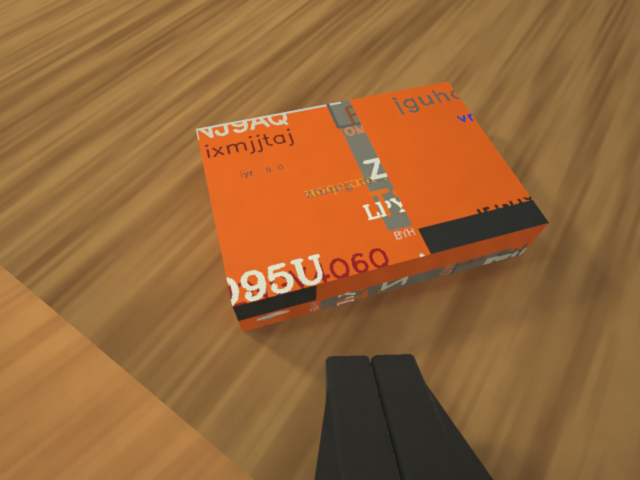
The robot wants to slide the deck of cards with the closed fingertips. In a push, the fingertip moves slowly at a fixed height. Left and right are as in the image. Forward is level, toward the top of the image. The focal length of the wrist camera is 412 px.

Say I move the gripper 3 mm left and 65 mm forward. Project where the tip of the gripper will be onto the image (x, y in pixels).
(346, 179)

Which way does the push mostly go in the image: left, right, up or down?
up

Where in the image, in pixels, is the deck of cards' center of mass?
(357, 191)

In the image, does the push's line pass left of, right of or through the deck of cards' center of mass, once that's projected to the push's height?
Left of it

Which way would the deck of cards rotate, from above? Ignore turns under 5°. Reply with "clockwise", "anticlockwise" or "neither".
clockwise

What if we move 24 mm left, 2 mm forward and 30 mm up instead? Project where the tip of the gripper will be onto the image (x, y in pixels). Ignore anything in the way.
(255, 336)

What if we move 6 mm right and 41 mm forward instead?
(380, 242)

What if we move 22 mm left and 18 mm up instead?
(272, 368)

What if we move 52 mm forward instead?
(358, 211)

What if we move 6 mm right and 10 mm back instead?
(398, 433)
